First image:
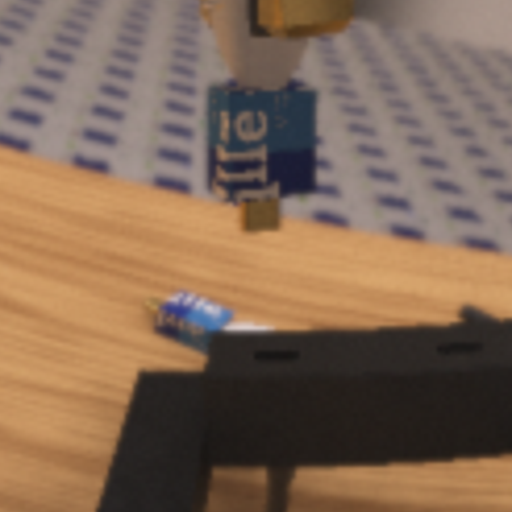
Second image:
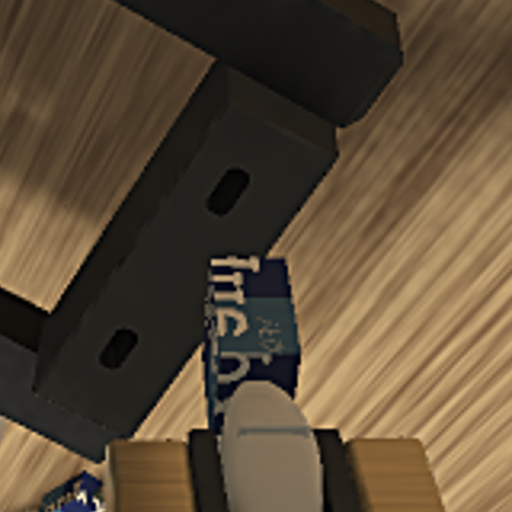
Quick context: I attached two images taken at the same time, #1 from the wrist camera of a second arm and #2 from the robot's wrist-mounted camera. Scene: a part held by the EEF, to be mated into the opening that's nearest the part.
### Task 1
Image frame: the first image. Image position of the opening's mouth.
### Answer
(276, 355)
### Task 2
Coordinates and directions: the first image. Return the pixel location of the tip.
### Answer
(260, 229)
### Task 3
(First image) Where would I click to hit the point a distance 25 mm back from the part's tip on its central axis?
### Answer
(262, 47)
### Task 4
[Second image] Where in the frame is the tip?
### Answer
(238, 276)
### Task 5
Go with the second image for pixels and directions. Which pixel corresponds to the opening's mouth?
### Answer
(227, 191)
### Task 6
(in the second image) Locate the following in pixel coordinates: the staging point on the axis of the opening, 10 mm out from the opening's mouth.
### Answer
(228, 237)
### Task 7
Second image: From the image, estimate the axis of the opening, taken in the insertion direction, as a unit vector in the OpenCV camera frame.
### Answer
[0.10, -0.58, 0.81]
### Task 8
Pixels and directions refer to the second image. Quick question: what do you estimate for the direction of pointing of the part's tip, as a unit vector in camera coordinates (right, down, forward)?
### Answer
[0.03, -0.65, 0.76]
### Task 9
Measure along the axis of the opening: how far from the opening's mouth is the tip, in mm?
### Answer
19.6 mm
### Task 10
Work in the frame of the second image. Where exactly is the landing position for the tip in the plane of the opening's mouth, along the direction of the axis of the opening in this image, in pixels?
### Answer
(237, 183)
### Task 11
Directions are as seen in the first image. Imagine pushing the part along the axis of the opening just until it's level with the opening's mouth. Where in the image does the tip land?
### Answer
(265, 354)
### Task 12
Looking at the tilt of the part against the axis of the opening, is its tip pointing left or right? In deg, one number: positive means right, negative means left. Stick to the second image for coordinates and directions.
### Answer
-4
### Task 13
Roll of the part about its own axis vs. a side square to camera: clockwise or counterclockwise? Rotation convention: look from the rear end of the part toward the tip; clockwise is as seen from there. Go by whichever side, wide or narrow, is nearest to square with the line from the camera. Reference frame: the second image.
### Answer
clockwise
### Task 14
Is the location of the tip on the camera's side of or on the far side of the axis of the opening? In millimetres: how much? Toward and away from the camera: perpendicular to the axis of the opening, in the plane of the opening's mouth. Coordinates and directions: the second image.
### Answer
camera's side, 1.0 mm
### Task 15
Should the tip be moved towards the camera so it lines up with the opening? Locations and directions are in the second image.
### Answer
no
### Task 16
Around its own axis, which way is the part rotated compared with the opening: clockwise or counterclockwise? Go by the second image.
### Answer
counterclockwise
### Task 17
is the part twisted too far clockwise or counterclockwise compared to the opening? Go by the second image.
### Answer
counterclockwise
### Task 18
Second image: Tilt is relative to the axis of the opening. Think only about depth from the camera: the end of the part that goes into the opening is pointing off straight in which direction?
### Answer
Toward the camera
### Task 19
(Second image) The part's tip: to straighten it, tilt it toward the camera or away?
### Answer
Away, by 5°.
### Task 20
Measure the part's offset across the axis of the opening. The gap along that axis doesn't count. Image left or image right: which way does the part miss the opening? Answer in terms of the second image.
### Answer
Image right
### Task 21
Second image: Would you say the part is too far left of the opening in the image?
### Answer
No
